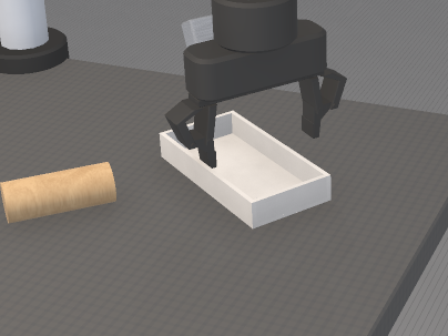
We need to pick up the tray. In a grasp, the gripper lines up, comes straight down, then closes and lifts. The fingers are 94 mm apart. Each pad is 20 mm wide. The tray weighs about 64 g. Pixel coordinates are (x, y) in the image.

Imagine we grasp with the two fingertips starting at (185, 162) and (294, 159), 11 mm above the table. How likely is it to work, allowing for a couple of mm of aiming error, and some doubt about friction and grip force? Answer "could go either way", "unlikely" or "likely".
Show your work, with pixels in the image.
Way in: a finger hits the tray at (184, 148).
Answer: unlikely
